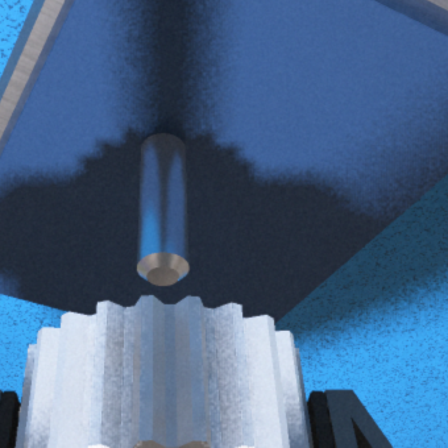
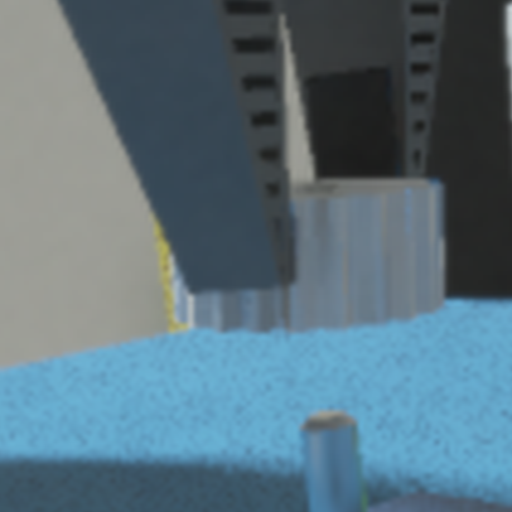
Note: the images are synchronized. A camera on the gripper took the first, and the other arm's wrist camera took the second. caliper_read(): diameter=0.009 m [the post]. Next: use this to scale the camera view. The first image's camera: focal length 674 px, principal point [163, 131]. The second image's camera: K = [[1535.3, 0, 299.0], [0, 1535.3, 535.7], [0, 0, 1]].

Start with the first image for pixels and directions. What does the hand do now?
Tilt the held gear's rear end 4° closer to the camera, pivoting on its leading end. Shift the held gear 1 mm farther from the camera. Then slide it straight on.
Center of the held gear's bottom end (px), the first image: [163, 361]
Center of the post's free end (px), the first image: [162, 276]
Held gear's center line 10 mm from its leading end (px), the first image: [163, 430]
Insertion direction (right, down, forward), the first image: [0.00, -0.68, 0.73]
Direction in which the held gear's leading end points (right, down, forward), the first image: [-0.01, -0.74, 0.68]
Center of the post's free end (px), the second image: [326, 413]
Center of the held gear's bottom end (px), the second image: [309, 310]
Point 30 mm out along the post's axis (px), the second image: [302, 216]
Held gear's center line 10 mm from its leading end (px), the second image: [306, 244]
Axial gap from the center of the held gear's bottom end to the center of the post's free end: 16 mm
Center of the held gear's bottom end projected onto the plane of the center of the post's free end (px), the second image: [322, 413]
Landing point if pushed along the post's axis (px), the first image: [163, 274]
